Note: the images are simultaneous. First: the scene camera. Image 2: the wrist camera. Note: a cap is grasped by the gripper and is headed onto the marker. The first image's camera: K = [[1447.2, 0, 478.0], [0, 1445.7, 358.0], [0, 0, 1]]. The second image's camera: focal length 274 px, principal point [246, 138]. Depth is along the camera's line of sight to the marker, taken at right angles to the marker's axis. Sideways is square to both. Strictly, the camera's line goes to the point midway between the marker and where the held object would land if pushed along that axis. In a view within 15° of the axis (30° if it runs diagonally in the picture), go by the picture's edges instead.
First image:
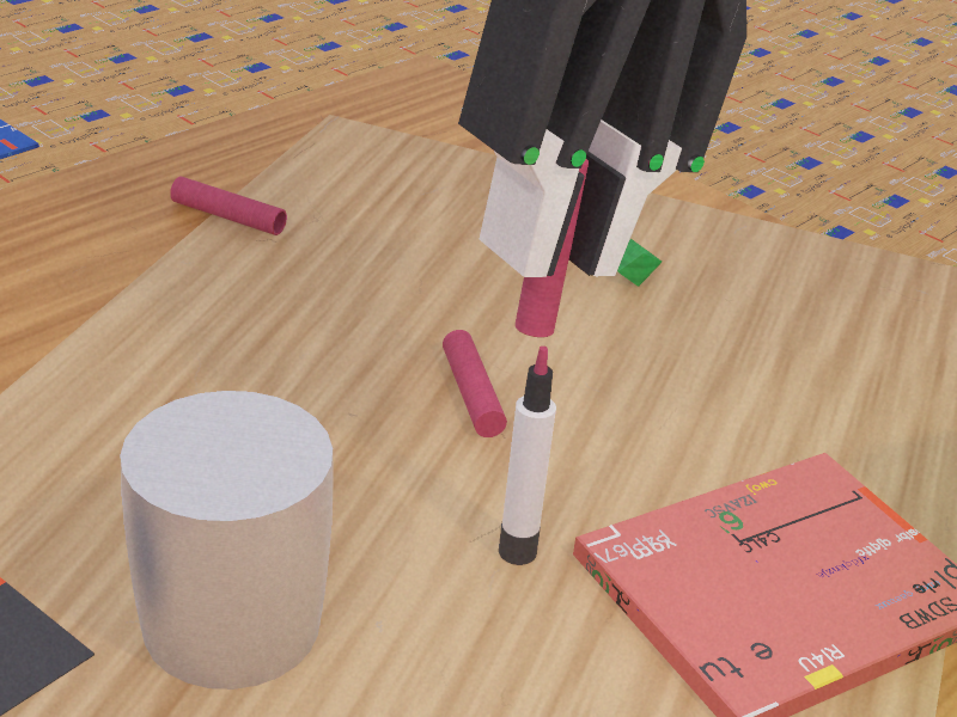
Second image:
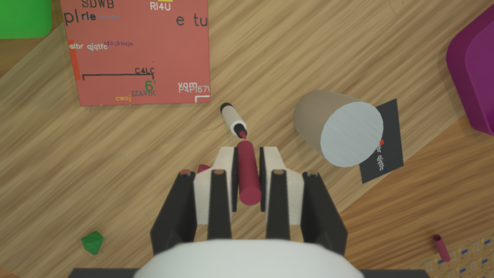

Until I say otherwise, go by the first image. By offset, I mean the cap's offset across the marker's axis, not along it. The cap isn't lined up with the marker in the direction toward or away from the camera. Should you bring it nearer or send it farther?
Nearer
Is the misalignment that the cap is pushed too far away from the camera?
Yes
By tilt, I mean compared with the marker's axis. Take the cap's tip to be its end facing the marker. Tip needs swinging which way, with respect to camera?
Away from the camera.
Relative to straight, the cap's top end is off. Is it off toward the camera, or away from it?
away
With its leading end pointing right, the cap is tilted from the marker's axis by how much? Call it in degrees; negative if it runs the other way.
-4
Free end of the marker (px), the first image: [543, 348]
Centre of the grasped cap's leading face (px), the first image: [534, 329]
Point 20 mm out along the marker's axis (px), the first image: [551, 287]
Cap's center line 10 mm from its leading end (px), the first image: [540, 296]
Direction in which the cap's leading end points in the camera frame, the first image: [-0.16, 0.90, 0.41]
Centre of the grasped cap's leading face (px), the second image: [244, 147]
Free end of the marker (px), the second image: [244, 137]
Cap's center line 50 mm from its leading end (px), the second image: [250, 195]
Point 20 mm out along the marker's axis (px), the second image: [252, 149]
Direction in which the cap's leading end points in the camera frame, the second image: [-0.06, -0.45, 0.89]
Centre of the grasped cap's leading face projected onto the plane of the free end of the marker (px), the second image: [244, 146]
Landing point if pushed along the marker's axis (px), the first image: [533, 336]
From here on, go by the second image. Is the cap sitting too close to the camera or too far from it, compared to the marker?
Too far
